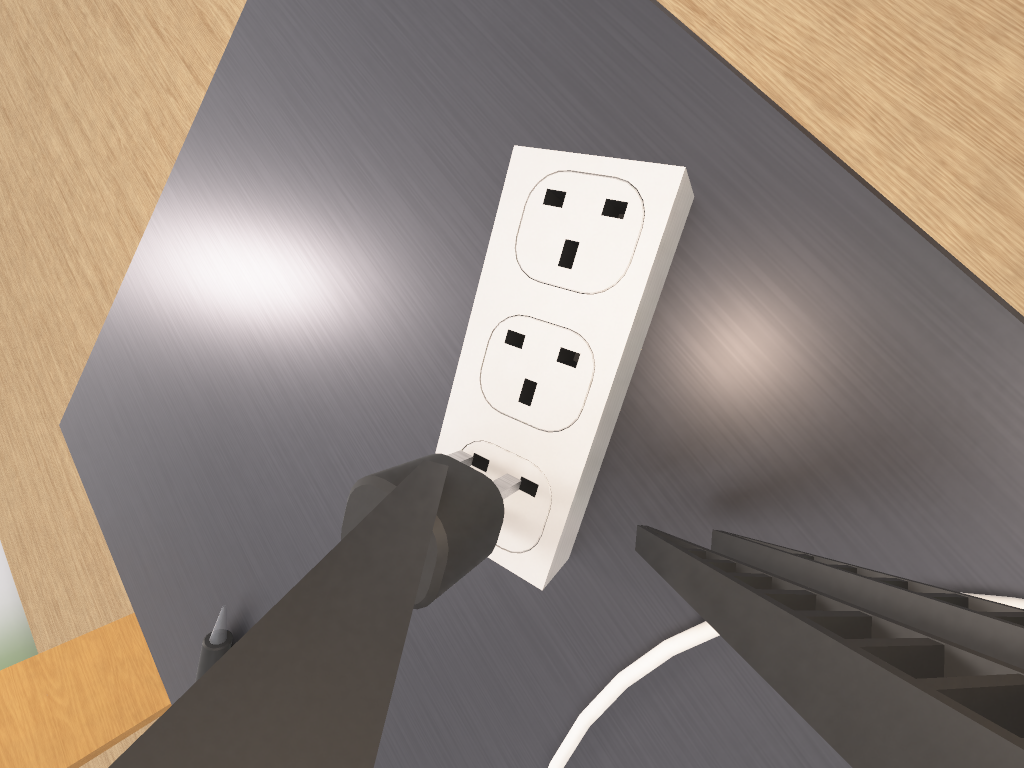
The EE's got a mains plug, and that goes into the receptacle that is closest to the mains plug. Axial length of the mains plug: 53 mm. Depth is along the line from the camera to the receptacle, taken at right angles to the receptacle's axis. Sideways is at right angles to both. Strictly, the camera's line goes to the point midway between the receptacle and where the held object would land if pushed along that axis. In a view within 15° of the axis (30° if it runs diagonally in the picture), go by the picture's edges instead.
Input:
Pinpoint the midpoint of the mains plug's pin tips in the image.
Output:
(483, 490)

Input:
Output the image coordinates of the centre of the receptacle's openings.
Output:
(496, 496)

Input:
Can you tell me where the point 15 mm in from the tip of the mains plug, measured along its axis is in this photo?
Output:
(461, 502)

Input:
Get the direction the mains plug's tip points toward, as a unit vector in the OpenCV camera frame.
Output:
[0.46, -0.07, 0.88]

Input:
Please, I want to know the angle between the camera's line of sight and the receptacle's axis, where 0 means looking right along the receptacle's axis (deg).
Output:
35

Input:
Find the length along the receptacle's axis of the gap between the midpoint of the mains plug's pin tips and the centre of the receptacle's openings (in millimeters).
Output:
2

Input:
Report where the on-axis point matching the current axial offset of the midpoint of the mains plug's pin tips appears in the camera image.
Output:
(495, 497)

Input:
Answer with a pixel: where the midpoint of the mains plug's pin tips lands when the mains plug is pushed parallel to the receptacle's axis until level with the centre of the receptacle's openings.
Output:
(485, 489)

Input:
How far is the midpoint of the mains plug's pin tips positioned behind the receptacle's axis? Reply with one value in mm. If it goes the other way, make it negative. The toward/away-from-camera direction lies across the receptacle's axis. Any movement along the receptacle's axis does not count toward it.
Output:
+3

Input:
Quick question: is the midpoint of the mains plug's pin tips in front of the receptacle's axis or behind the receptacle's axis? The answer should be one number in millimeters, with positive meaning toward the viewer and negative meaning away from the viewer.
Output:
-3

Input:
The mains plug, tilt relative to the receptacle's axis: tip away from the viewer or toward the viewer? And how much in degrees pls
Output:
0°
